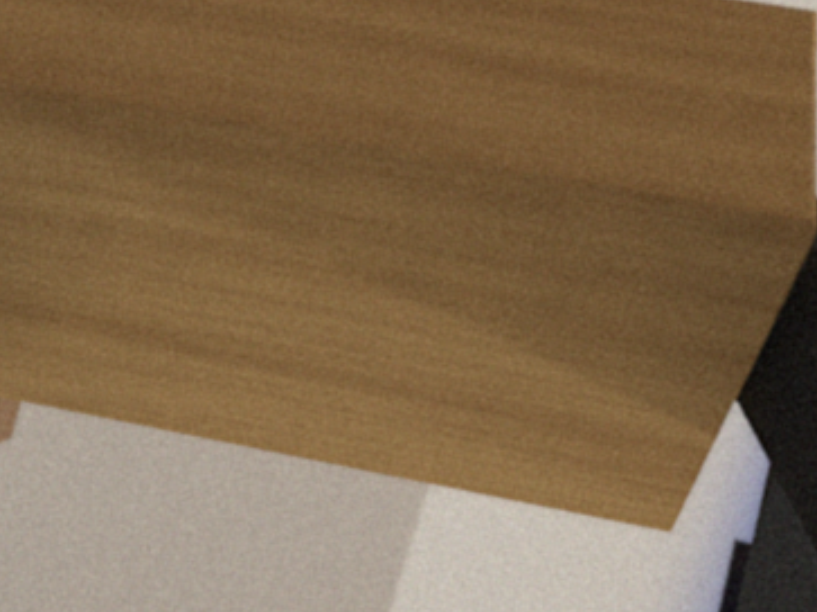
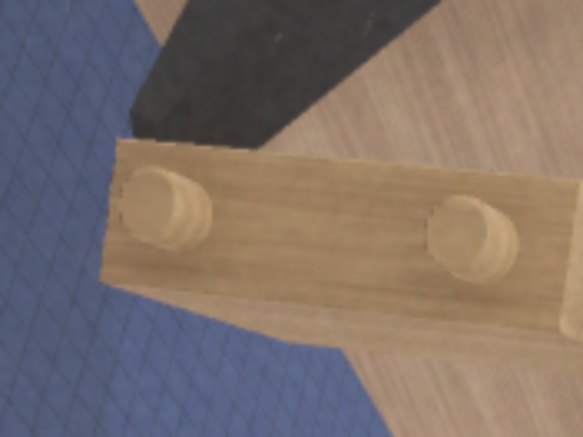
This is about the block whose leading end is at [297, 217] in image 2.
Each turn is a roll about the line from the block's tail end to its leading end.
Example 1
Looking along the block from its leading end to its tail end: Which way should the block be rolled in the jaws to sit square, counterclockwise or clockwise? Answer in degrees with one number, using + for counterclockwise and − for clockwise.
-15

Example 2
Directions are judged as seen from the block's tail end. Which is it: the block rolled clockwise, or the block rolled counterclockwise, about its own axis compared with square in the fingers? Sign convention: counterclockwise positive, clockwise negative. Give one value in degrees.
-15

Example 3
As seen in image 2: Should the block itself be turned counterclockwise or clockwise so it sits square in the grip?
clockwise

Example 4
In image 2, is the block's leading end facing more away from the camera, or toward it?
toward
